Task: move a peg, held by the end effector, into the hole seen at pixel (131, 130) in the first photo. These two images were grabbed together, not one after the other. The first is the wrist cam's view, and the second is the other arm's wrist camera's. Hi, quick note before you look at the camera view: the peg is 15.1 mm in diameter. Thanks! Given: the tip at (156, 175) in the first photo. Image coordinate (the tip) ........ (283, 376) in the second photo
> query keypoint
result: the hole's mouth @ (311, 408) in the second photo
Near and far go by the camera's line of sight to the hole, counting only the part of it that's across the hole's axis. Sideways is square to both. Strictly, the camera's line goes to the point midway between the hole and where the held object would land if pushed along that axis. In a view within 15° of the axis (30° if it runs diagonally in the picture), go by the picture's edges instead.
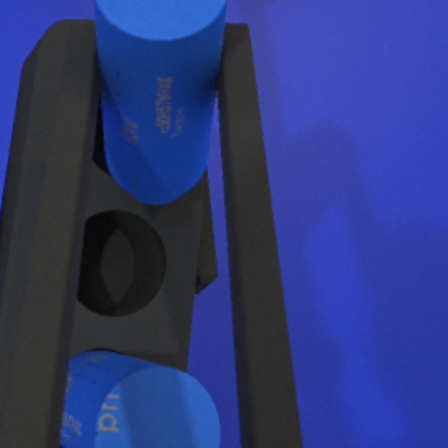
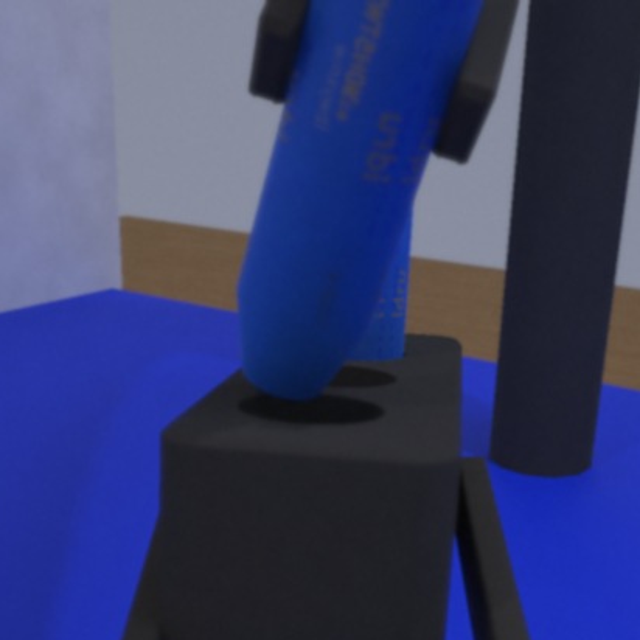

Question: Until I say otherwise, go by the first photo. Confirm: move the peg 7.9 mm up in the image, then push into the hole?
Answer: Not yet. Swing the peg's rear end 22° down in the image and 5° away from the camera, pivoting on its tip. Then make that move, and push it straight in.
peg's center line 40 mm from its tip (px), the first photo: (159, 45)
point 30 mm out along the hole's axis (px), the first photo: (186, 98)
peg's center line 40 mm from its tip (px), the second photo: (393, 12)
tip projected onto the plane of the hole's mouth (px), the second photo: (282, 393)
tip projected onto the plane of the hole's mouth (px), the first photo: (153, 176)
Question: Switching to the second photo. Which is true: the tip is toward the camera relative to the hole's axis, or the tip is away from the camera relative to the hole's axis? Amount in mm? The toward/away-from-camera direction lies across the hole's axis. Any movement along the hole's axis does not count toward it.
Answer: away, 7.2 mm
